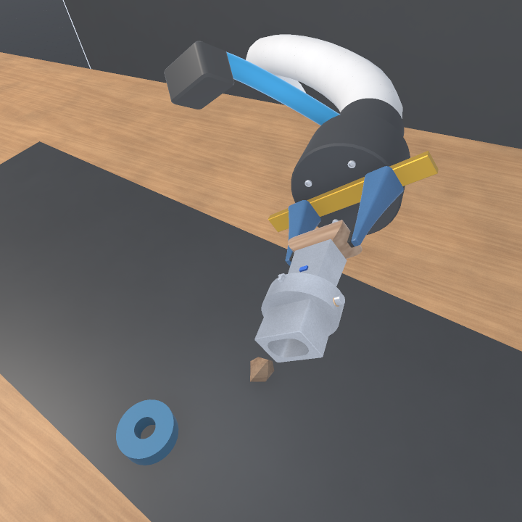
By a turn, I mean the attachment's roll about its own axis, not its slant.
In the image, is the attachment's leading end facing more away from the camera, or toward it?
Toward
